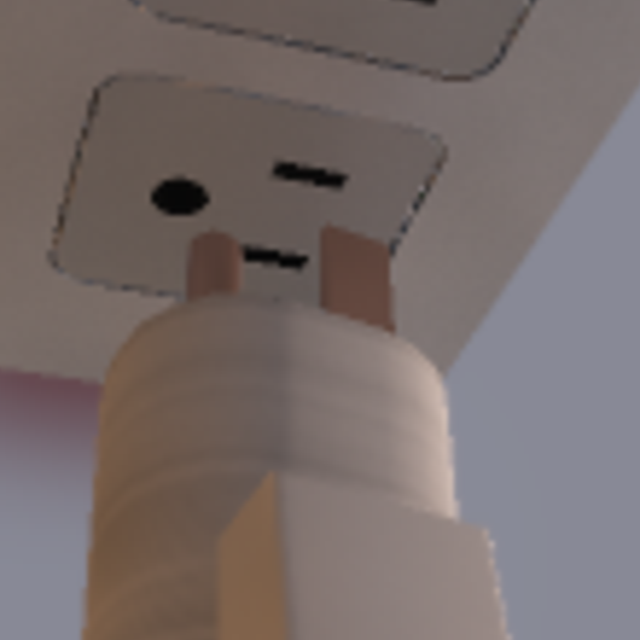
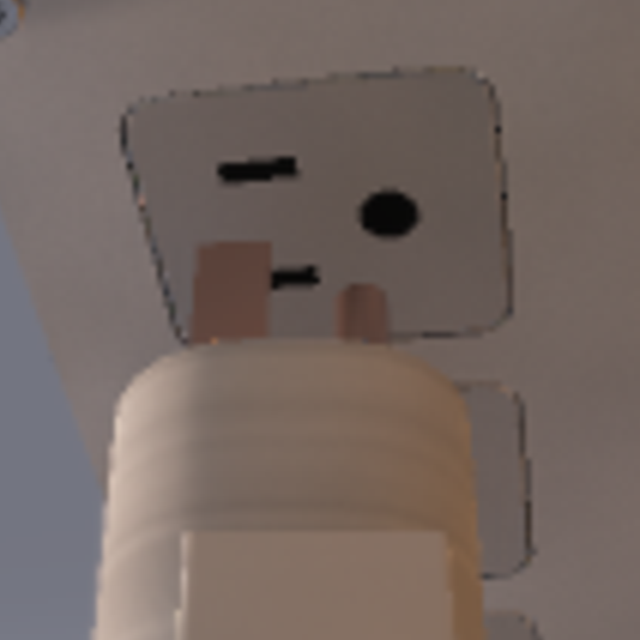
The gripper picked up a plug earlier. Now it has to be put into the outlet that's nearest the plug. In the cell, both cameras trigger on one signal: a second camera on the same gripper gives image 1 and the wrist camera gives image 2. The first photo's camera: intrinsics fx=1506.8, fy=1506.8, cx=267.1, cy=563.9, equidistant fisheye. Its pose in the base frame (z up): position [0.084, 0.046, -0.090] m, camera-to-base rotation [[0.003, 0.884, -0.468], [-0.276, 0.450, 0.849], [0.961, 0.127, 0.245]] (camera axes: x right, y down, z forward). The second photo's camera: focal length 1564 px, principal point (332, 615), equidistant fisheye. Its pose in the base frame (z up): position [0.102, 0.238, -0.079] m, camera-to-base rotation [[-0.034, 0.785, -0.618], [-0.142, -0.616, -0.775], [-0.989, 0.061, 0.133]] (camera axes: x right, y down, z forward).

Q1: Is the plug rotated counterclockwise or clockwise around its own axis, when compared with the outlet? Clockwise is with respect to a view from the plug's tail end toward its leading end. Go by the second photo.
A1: clockwise
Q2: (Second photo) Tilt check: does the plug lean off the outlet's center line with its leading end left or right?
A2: left
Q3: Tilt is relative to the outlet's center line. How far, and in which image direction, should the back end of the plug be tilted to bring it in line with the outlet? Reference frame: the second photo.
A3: 2.5° to the left
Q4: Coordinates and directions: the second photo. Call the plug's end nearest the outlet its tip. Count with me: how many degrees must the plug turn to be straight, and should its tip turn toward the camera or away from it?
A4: 4.8 degrees, away from the camera.
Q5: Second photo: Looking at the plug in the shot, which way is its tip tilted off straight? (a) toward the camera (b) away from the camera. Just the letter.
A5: a
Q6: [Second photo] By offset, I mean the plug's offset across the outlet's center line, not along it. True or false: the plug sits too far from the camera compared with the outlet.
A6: True
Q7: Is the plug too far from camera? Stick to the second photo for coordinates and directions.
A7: Yes
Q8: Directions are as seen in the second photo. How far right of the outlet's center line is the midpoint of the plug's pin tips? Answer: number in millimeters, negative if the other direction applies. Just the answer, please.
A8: -2
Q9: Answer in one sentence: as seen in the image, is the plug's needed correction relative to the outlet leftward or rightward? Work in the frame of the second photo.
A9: Its needed correction is rightward.
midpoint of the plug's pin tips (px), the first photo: (272, 264)
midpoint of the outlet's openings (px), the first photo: (239, 208)
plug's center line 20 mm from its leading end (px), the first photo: (273, 433)
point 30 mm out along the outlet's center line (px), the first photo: (236, 473)
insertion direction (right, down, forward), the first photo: [0.00, -0.88, 0.47]
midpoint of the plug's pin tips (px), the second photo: (294, 298)
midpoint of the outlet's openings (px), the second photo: (324, 220)
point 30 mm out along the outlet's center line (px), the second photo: (310, 455)
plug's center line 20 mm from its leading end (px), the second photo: (292, 474)
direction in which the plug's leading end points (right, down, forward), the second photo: [0.00, -0.84, 0.55]
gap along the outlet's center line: 8 mm
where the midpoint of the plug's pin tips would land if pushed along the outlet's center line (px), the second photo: (299, 241)
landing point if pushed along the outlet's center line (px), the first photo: (272, 199)
